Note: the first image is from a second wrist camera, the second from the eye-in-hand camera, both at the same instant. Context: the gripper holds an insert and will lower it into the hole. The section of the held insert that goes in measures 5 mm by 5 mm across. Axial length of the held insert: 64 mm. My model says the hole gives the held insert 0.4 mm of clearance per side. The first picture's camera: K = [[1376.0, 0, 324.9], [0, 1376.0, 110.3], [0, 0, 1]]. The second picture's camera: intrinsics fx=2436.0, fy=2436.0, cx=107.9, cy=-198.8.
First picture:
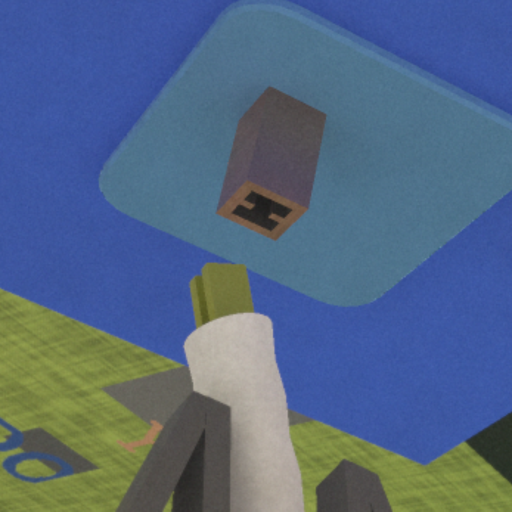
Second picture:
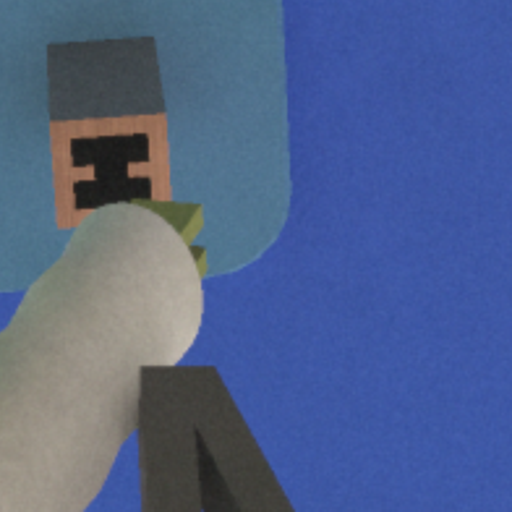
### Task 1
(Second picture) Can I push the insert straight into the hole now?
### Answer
No. Tilt the insert's back end 22.0 degrees to the right, pivoting on its tip. Shift the insert 3.7 mm to the left. Then guide it straight in.
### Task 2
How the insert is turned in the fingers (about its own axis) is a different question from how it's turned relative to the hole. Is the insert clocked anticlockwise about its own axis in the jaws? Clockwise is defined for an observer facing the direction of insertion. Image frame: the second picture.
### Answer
Yes
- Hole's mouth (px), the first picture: [261, 211]
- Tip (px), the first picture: [217, 272]
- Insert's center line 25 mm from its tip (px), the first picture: [252, 481]
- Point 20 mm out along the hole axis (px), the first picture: [231, 350]
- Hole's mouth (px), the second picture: [111, 171]
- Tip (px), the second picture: [171, 232]
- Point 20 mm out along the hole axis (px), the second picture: [123, 298]
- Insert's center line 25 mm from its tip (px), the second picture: [40, 419]
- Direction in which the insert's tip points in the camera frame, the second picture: [0.34, -0.29, 0.90]
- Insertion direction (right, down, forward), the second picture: [-0.04, -0.27, 0.96]
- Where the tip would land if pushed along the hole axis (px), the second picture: [161, 166]
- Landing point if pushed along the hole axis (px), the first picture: [234, 199]
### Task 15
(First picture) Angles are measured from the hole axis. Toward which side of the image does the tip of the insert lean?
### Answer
Left
